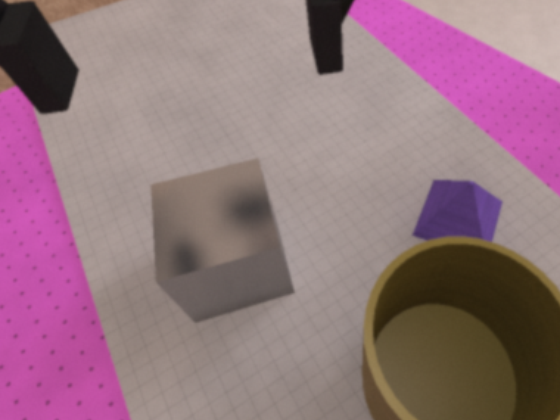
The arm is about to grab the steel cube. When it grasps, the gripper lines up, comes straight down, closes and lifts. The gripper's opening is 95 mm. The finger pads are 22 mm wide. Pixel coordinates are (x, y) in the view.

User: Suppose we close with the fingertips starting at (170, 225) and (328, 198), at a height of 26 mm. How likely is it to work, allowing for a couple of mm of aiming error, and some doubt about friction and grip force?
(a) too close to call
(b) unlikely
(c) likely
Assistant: a
